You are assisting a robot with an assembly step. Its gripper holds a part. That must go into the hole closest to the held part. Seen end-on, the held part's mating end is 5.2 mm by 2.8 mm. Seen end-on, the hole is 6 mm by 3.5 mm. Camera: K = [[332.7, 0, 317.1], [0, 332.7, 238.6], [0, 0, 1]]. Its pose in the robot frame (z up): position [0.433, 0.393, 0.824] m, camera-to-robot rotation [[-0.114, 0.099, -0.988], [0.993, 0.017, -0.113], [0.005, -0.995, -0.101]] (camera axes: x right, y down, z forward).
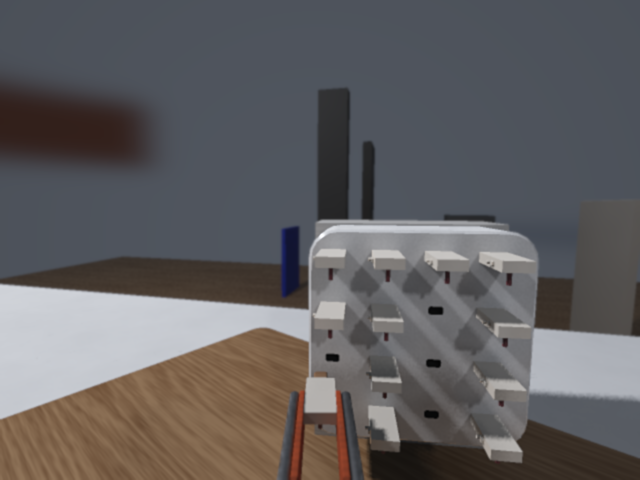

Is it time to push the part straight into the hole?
No. Tilt the part's rear end 5° to the left, pivoting on its tip. Shift the part 3 mm to the right and 2 mm nearer to the camera. Then slide it straight in.
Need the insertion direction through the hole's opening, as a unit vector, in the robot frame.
[-1.00, 0.00, 0.00]
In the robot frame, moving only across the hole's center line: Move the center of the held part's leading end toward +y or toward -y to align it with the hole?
+y
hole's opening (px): [332, 357]
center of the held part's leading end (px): [320, 375]
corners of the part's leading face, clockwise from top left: [314, 371], [327, 371], [327, 378], [314, 378]
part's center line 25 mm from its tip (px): [320, 416]
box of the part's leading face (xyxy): [314, 371, 327, 378]
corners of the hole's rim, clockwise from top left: [325, 353], [339, 354], [339, 362], [325, 361]
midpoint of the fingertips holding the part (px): [320, 406]
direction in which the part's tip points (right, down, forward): [0.02, -0.11, 0.99]
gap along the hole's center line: 12 mm
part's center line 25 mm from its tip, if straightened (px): [312, 415]
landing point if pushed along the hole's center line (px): [323, 360]
